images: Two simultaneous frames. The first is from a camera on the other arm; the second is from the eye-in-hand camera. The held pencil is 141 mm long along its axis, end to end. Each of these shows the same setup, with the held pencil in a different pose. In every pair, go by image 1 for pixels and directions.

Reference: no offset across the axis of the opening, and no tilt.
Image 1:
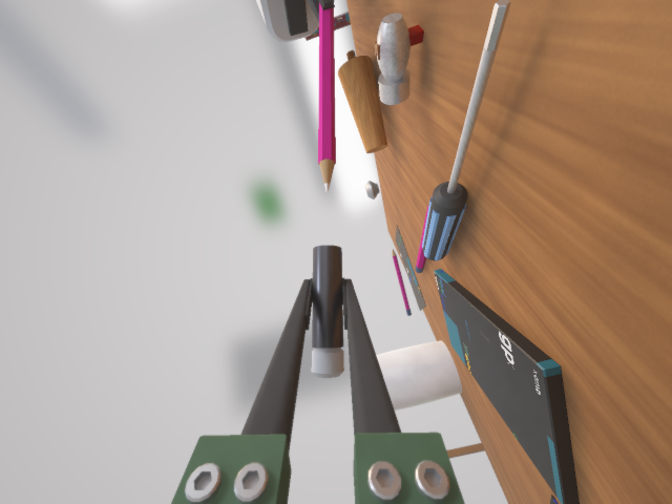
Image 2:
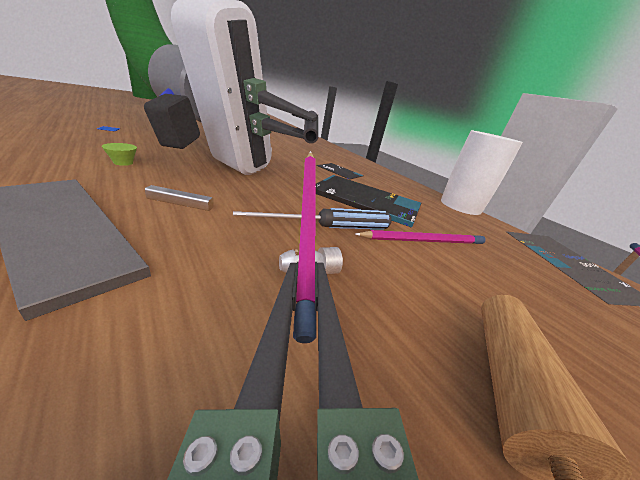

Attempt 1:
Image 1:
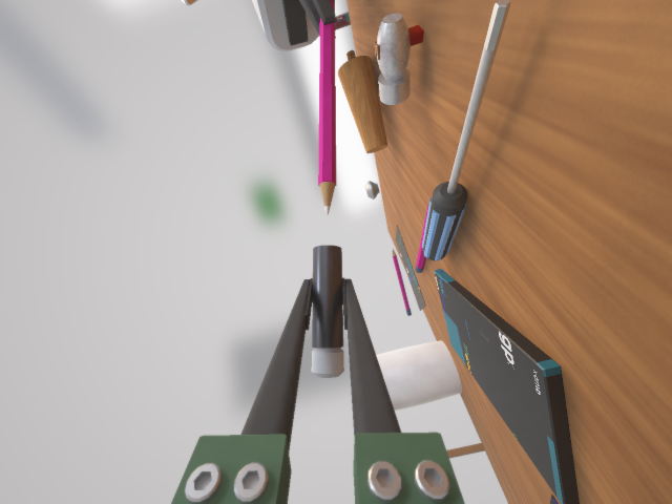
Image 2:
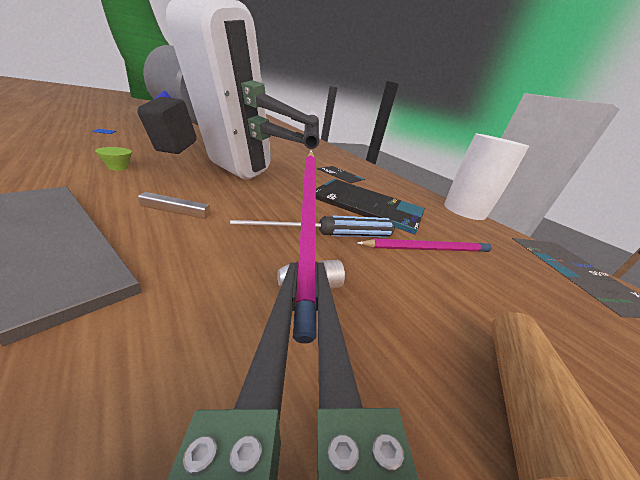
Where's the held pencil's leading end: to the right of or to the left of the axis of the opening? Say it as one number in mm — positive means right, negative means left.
0.1
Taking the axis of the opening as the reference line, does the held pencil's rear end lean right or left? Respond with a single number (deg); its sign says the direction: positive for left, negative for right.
0
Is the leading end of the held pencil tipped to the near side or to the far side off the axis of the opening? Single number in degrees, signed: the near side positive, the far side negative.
0
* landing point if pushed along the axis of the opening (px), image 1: [327, 249]
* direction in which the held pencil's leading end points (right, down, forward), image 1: [0.01, 0.97, -0.25]
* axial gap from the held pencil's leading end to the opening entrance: 15.9 mm
